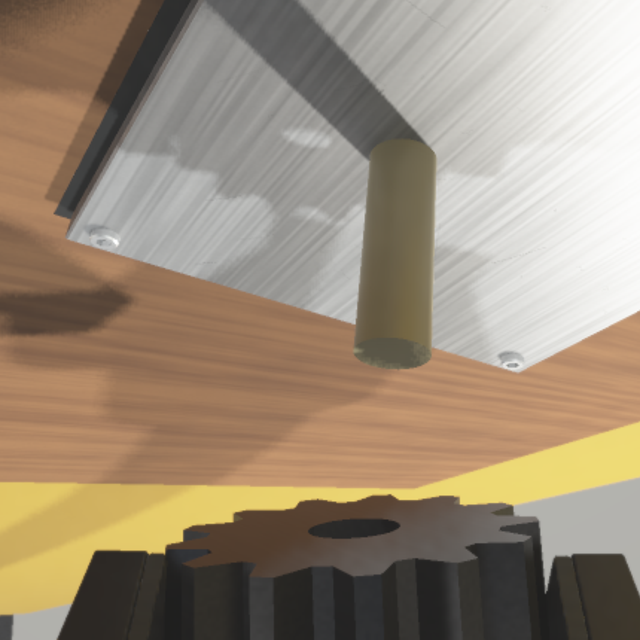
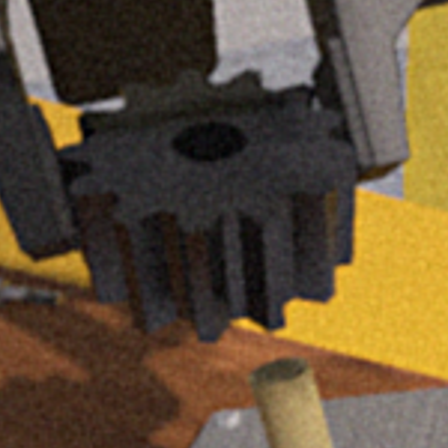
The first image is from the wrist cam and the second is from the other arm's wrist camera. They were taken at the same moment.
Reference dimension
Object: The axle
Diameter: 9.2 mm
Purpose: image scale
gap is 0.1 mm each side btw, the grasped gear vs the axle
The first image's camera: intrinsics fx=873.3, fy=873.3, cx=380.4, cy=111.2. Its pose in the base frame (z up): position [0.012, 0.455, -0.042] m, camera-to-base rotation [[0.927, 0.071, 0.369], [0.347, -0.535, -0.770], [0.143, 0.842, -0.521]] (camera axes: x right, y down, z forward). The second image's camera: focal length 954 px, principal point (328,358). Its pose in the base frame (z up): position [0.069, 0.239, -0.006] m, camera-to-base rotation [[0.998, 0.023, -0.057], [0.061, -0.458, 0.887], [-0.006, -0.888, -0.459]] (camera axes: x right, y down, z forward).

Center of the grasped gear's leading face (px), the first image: (354,527)
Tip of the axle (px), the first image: (392,354)
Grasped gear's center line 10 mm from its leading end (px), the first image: (358,637)
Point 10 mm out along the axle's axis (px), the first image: (387,440)
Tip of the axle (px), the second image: (278,371)
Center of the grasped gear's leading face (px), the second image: (220,248)
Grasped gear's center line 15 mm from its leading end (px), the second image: (210,156)
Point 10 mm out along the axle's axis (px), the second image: (260,308)
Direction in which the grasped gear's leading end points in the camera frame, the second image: [0.00, 0.70, 0.71]
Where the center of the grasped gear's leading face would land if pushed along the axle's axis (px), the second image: (257,372)
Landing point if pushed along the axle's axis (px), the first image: (367,346)
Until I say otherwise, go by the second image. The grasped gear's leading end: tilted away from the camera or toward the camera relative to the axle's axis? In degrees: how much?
Away, 23 degrees
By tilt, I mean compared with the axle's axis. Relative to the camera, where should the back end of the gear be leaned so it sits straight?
Away from the camera
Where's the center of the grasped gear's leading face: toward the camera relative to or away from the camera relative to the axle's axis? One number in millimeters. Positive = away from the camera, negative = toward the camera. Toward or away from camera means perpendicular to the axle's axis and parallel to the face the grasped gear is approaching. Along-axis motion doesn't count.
1.6
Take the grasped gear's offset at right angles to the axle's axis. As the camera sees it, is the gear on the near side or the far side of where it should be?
the far side
